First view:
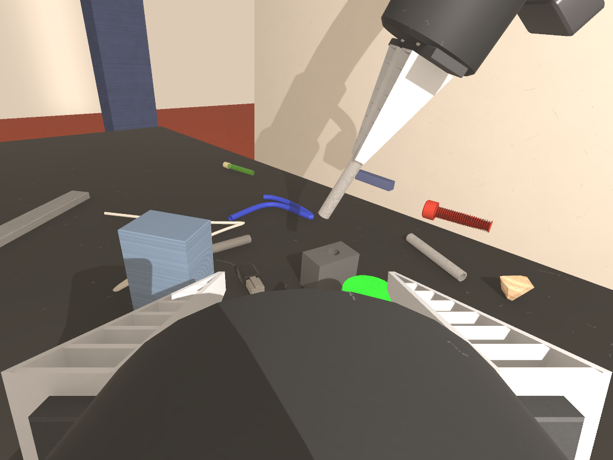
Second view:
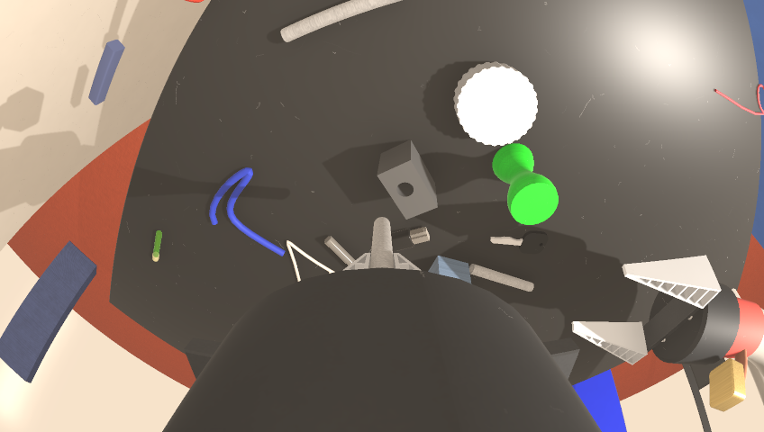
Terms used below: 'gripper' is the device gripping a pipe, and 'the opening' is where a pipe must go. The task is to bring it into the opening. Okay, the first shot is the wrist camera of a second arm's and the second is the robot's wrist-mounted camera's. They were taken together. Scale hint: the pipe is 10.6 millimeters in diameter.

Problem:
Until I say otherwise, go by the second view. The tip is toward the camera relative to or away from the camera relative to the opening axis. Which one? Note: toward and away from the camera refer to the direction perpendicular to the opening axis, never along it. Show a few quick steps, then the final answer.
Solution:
The second view: tip at [381, 224], opening at [405, 189]
The first view: tip at [323, 215], opening at [332, 251]
Let g be the gap along the axis, d the offset away from the second view's camera, and s the offset to the right in the second view
s ≈ -13.6 mm
In the second view it looks 23.3 mm out along the axis: 0.55 g + 0.83 d + 0.05 s = 23.3
In the first view it looks 30.7 mm out along the axis: 0.86 g - 0.08 d - 0.5 s = 30.7
Solving: g = 28.7 mm, d = 9.9 mm
Answer: away
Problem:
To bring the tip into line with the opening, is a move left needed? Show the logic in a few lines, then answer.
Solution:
Tip at [381, 224], opening at [405, 189]
Gap along the axis ≈ 28.5 mm
Pushed straight in, it lands at [385, 199]
Its miss has a component of 19.1 px left
Scale that way ≈ 1.41 px/mm
Offset = 19.1 / 1.41 = 13.5 mm
Answer: no
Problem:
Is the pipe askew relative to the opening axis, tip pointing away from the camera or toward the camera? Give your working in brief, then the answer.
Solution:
Tip at [381, 224]
50 mm back along its center line: [381, 253]
If it were straight, that would be at [374, 285]
The difference has a component of 26.0 px toward the camera
At about 1.29 px/mm, that's 26.0 / 1.29 = 20.2 mm
Its back end leans asin(20.2 / 50) = 24° that way, so its tip points away from the camera
Answer: away
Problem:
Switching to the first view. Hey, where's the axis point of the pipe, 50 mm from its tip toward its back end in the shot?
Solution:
[353, 167]
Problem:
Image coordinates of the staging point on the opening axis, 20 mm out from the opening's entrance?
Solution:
[335, 231]
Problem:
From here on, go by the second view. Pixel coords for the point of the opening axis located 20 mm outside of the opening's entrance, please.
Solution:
[404, 206]
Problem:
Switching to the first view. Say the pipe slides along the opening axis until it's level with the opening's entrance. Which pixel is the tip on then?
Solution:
[320, 243]
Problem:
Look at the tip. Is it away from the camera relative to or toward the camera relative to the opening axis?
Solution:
away
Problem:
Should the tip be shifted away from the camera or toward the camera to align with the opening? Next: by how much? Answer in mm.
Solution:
toward, 12.2 mm
